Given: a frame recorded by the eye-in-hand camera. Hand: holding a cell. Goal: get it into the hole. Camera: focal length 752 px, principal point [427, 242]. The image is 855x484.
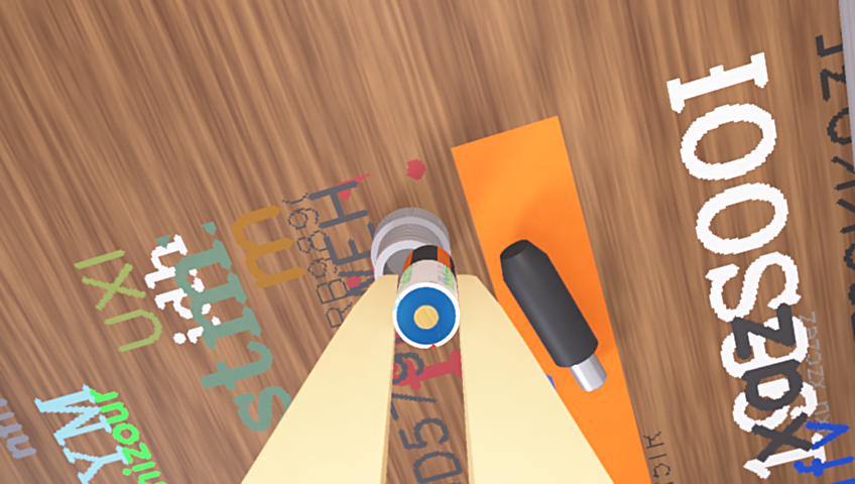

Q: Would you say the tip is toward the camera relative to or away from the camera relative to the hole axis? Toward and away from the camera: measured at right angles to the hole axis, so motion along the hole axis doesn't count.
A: Toward

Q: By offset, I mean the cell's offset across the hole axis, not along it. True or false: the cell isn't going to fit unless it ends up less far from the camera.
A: False

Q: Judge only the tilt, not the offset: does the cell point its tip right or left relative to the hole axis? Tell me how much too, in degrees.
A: Right, 1°

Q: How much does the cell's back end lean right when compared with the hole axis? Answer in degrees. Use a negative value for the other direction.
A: -1

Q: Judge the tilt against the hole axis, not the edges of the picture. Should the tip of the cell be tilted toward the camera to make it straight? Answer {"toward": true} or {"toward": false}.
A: {"toward": true}

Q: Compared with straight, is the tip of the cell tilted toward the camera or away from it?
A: The tip is tilted 12° away from the camera.
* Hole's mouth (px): [409, 273]
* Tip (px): [429, 270]
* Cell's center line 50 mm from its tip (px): [426, 316]
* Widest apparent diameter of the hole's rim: 54 px
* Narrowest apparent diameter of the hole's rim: 49 px
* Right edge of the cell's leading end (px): [454, 271]
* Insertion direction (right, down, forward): [0.00, -0.36, 0.93]
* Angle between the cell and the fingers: 16°
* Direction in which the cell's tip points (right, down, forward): [0.01, -0.16, 0.99]
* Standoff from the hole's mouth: 5 mm
